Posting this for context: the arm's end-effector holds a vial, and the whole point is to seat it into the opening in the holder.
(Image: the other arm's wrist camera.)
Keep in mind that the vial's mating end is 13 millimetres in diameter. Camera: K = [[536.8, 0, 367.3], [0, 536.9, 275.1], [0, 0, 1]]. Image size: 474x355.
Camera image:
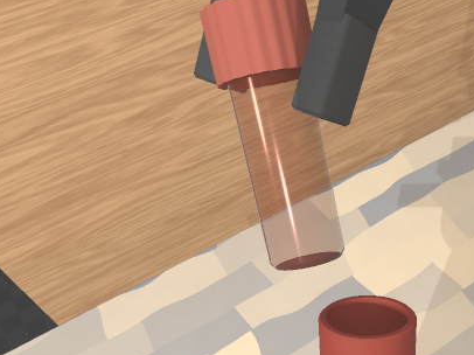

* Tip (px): (308, 260)
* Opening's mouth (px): (367, 315)
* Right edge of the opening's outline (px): (408, 314)
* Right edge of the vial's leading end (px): (342, 254)
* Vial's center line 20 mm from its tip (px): (282, 143)
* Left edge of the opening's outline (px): (325, 316)
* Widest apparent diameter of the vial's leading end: 68 px
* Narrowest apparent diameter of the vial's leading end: 13 px
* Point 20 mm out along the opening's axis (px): (367, 201)
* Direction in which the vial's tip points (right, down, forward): [0.18, 0.95, 0.24]
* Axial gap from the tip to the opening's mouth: 8.3 mm
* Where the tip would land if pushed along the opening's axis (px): (310, 304)
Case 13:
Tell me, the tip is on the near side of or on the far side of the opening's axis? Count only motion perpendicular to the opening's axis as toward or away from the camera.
Far side
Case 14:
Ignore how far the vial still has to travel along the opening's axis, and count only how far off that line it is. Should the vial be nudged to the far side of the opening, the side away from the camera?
No
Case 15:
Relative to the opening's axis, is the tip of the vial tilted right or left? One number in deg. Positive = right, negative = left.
10
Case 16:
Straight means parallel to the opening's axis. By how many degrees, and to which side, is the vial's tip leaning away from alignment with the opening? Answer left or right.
10 degrees, right
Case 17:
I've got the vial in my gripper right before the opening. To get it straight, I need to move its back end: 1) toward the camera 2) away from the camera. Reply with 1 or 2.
1
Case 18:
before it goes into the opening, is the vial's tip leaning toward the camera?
yes
